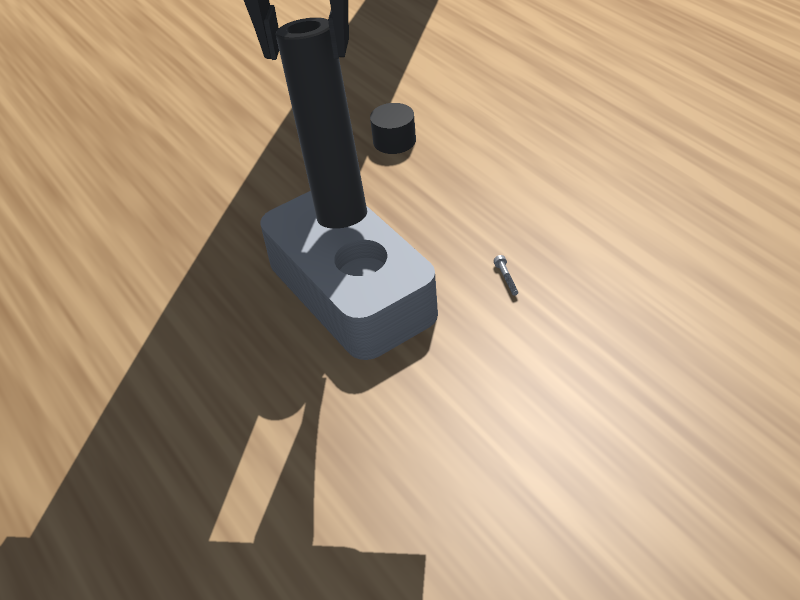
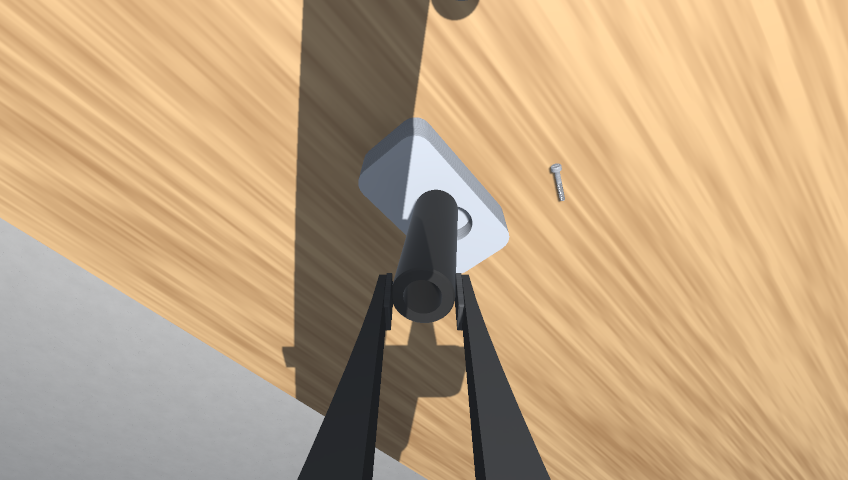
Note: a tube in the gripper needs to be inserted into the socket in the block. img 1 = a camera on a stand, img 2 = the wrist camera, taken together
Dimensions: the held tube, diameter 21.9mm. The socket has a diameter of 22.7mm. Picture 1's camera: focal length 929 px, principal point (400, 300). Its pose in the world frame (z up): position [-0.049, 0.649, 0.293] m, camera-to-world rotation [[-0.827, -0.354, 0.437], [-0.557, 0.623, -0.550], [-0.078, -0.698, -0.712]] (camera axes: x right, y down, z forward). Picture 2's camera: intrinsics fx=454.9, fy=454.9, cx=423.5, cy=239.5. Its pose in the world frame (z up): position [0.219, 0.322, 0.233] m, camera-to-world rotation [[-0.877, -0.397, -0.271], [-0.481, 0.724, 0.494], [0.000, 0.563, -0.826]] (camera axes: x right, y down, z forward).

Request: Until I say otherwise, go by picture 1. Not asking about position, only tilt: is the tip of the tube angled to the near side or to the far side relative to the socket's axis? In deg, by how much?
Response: 10.6° to the near side

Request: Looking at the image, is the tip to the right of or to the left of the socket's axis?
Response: Left

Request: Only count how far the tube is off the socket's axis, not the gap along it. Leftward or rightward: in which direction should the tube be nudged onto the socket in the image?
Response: Rightward

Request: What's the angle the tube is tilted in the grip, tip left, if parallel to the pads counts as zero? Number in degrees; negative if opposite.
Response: -4.6

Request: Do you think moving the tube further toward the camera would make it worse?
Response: No

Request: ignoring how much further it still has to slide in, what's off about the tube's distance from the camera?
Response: it's too far
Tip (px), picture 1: (342, 215)
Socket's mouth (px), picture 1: (360, 257)
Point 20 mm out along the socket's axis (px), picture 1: (355, 221)
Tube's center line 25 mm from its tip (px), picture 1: (331, 163)
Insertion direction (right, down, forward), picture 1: [0.08, 0.70, 0.71]
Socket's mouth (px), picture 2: (451, 224)
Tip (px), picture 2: (436, 210)
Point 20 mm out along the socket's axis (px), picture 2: (453, 245)
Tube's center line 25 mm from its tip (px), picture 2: (433, 230)
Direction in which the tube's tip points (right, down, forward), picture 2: [0.08, -0.41, 0.91]
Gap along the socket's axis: 10.8 mm
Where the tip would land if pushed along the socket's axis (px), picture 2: (435, 199)
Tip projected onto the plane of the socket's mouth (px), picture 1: (345, 234)

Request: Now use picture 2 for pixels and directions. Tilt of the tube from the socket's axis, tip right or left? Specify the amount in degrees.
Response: 3.7° right

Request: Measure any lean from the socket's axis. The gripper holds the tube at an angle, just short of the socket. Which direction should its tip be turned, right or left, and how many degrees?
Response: Left, 3.7 degrees
